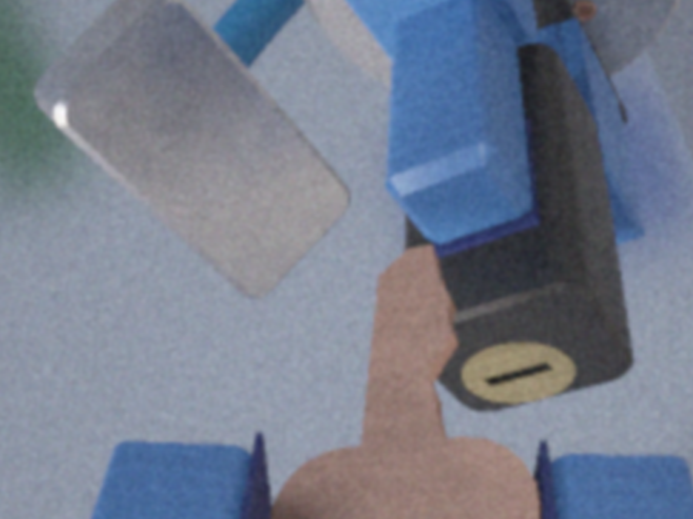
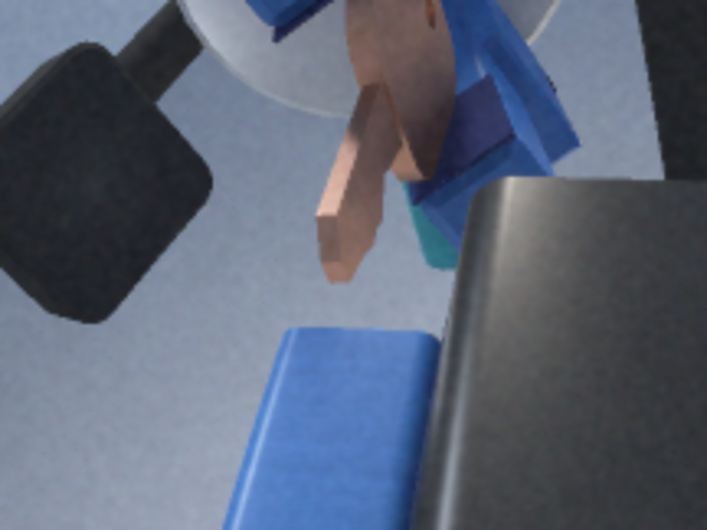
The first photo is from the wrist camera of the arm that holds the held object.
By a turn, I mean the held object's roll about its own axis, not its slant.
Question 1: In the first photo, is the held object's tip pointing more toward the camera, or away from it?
Away
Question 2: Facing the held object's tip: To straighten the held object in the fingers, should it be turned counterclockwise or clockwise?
Counterclockwise
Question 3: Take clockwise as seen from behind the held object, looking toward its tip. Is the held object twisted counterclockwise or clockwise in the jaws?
Counterclockwise
